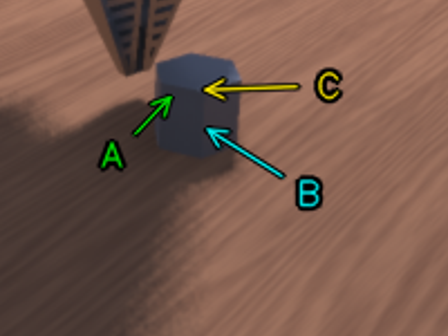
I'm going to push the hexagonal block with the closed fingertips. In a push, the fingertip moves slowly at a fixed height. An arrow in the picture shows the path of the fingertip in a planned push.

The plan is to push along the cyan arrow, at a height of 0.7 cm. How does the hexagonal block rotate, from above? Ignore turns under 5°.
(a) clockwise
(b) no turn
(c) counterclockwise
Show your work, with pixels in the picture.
The push goes from [282, 176] to [208, 129].
In the picture, it goes mostly left.
The center of mass is at [196, 104]. Projected to the push's height, it's at [195, 121].
The push's line passes through the center of mass.
Pushing left, through the center of mass, slides it with almost no turn.
Answer: b
